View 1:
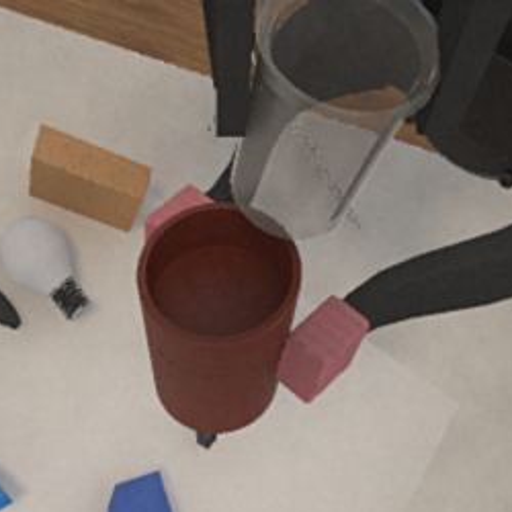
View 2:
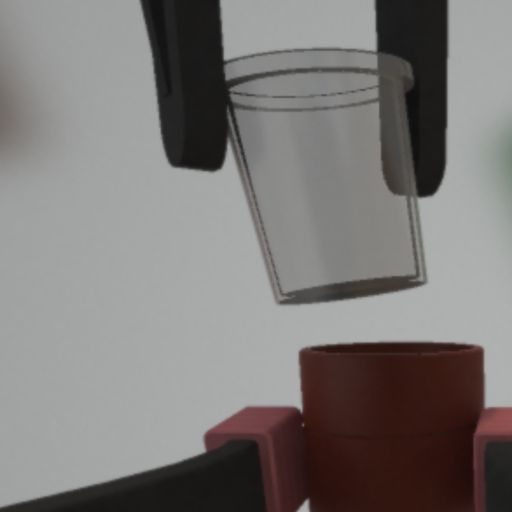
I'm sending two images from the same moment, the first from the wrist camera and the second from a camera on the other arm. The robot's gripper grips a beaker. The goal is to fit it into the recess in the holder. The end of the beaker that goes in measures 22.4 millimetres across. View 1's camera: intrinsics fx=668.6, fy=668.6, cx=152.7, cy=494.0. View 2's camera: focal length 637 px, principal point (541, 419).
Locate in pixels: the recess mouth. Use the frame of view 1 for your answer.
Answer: (218, 270)
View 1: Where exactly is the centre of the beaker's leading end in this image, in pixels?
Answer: (290, 187)
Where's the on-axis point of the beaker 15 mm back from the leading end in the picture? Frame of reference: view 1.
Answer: (317, 121)
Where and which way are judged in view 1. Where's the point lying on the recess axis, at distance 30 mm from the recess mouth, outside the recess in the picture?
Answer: (221, 153)
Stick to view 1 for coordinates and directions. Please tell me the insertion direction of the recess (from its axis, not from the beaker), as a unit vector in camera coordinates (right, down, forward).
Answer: [0.08, 0.27, 0.96]
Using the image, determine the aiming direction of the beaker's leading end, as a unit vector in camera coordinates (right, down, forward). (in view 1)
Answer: [-0.09, 0.28, 0.96]
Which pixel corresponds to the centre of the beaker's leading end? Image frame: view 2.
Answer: (353, 292)
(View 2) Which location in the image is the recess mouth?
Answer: (394, 347)
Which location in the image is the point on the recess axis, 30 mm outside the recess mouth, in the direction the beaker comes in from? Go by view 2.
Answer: (387, 171)
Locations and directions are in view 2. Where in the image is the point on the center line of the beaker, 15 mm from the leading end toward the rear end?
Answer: (332, 187)
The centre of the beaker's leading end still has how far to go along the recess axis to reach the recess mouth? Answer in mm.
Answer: 10 mm
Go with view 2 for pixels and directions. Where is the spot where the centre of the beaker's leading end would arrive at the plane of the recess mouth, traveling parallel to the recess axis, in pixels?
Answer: (356, 355)
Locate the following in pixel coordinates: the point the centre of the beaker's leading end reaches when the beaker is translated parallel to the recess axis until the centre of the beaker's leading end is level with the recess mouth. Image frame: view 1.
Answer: (285, 221)
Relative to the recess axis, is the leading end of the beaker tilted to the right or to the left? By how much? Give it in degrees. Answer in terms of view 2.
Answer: 8° right
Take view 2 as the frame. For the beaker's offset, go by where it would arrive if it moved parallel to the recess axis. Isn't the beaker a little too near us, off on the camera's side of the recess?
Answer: Yes
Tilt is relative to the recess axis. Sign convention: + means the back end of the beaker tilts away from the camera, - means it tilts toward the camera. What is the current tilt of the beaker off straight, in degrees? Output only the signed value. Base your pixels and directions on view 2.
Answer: -5
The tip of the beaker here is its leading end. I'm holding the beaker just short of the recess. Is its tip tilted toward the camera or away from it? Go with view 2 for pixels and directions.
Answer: Away from the camera.
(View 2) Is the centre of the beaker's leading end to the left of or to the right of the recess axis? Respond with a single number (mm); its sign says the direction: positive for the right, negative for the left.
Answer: -6
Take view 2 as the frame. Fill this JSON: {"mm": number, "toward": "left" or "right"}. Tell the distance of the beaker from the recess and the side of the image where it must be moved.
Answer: {"mm": 6, "toward": "right"}
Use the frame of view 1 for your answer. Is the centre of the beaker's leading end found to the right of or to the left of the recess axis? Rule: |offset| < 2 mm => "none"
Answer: Right
